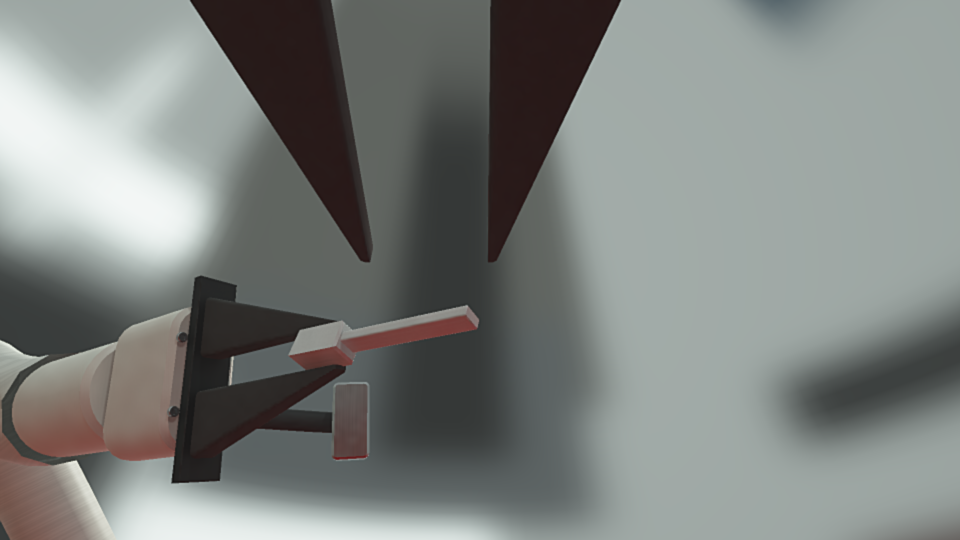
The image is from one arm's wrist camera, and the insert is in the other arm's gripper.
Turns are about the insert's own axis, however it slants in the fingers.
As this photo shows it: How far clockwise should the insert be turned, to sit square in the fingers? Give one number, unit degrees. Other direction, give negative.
-25

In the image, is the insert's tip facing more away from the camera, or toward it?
Toward

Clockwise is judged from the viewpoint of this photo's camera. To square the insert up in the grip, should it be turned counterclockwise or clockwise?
Counterclockwise
